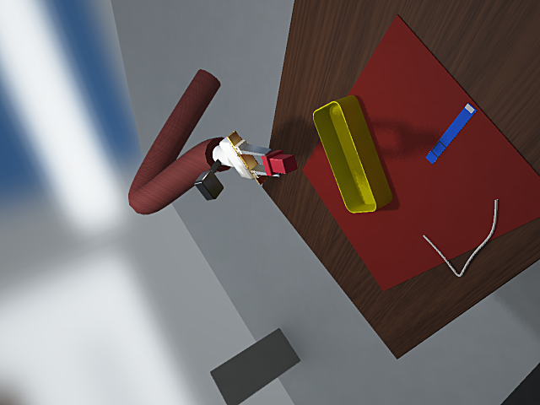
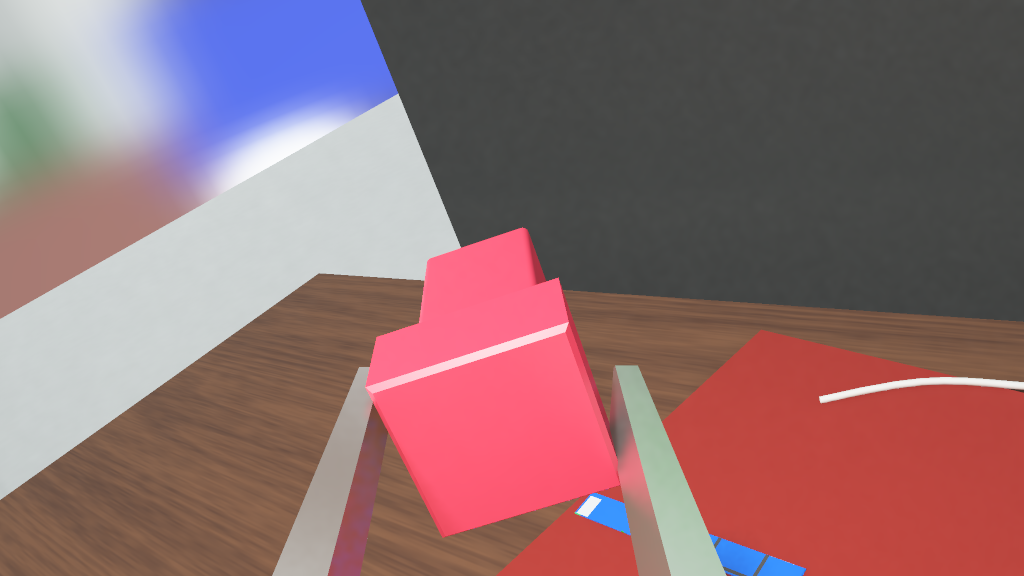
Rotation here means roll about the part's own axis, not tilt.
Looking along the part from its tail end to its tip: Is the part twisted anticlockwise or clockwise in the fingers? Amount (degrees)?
anticlockwise, 19 deg
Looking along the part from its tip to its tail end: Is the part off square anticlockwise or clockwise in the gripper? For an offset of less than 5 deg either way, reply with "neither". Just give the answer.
clockwise
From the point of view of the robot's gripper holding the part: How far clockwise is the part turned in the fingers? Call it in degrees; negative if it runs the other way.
-19
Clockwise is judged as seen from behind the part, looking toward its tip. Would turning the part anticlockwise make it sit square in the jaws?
no
